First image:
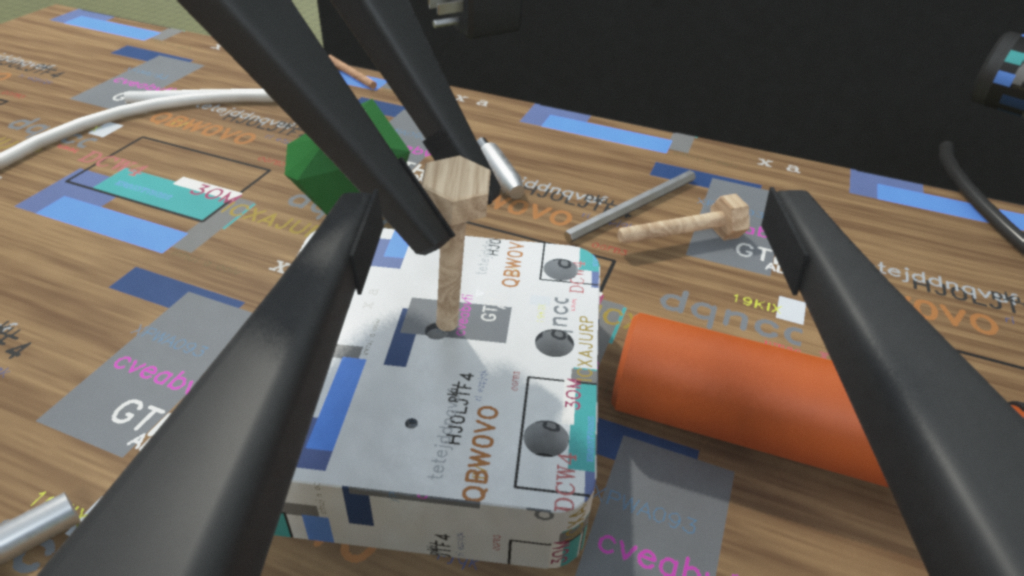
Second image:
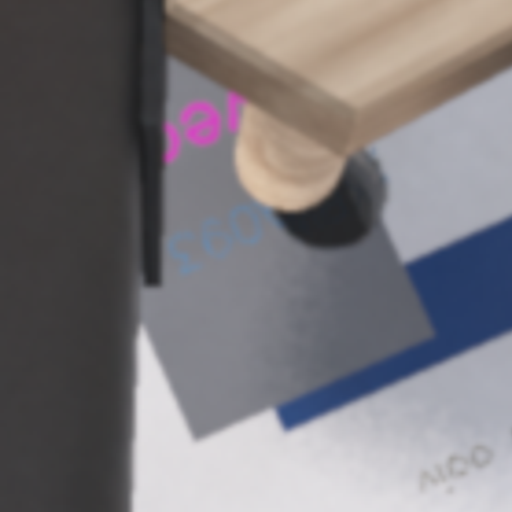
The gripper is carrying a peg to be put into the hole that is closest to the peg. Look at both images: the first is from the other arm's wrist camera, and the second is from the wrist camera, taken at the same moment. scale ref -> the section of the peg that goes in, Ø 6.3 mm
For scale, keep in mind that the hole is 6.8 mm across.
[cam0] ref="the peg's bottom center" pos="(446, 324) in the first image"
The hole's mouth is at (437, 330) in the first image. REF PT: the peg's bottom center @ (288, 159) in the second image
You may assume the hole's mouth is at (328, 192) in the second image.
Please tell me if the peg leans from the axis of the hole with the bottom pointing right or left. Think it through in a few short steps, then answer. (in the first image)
Bottom at (446, 324)
50 mm back along its center line: (455, 188)
If it were straight, that would be at (442, 176)
The difference has a component of 12.9 px right
At about 4.11 px/mm, that's 12.9 / 4.11 = 3.1 mm
Its upper end leans asin(3.1 / 50) = 4° that way, so its bottom points left
Final answer: left

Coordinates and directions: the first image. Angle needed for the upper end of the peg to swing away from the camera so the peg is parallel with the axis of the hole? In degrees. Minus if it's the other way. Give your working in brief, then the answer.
If it were straight, the peg would be seen about 47° from end-on
It's seen about 41° from end-on
Its upper end leans 47 - 41 = 6° toward the camera, so its bottom points away from the camera
Final answer: 6

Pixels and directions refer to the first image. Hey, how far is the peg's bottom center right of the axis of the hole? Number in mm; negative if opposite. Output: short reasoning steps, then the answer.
Bottom at (446, 324), hole at (437, 330)
Gap along the axis ≈ 1.4 mm
Pushed straight in, it lands at (447, 328)
Its miss has a component of 10.1 px right
Scale that way ≈ 3.43 px/mm
Offset = 10.1 / 3.43 = 2.9 mm
Final answer: 2.9

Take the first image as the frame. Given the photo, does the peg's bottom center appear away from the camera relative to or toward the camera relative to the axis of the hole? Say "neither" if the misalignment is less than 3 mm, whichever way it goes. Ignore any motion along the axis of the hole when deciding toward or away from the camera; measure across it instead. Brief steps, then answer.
Bottom at (446, 324), hole at (437, 330)
Gap along the axis ≈ 1.4 mm
Pushed straight in, it lands at (447, 328)
Its miss has a component of 2.1 px away from the camera
Scale that way ≈ 2.36 px/mm
Offset = 2.1 / 2.36 = 0.9 mm
Final answer: neither
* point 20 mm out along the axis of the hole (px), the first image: (434, 277)
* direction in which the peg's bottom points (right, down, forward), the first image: [-0.10, 0.70, 0.71]
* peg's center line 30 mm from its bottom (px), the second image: (321, 40)
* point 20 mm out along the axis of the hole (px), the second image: (339, 163)
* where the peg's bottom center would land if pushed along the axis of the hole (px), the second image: (288, 161)

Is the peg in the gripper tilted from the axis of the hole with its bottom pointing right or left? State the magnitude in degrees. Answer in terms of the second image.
left, 2°

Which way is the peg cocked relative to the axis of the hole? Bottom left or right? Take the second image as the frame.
left

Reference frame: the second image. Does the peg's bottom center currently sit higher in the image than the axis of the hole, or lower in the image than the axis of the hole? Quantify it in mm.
higher, 1.9 mm

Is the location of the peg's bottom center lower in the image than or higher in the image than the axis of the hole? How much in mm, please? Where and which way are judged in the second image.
higher, 1.9 mm
